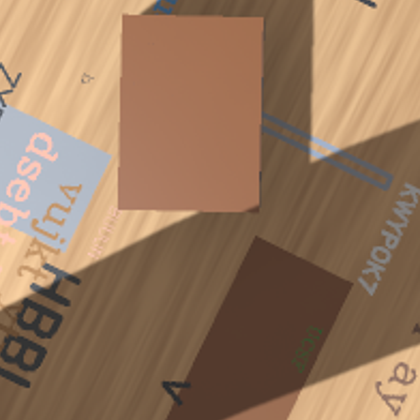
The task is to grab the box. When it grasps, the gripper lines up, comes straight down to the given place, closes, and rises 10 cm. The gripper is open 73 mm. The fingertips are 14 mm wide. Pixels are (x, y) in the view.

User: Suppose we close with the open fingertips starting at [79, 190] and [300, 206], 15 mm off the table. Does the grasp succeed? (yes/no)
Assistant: yes
